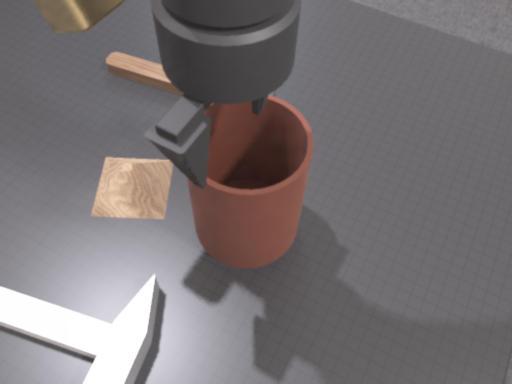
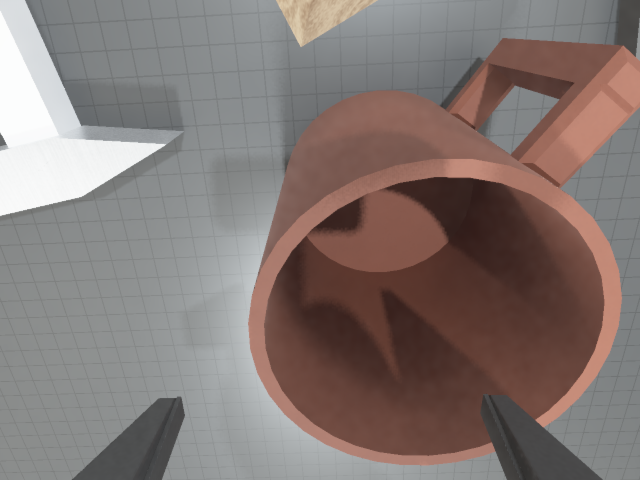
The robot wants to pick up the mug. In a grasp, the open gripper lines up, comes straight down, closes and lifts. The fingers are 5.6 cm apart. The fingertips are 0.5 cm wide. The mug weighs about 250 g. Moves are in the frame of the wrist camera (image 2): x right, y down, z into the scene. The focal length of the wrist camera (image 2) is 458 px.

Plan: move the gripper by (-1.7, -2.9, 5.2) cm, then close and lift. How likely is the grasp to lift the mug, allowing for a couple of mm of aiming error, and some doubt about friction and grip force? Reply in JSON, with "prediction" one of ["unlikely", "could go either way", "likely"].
{"prediction": "likely"}

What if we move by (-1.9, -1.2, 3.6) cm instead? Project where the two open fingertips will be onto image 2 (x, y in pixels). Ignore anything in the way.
(151, 312) and (361, 310)

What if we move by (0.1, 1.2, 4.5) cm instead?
(234, 391) and (430, 389)

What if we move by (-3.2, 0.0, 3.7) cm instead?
(103, 356) and (311, 354)

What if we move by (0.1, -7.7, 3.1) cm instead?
(223, 62) and (443, 57)
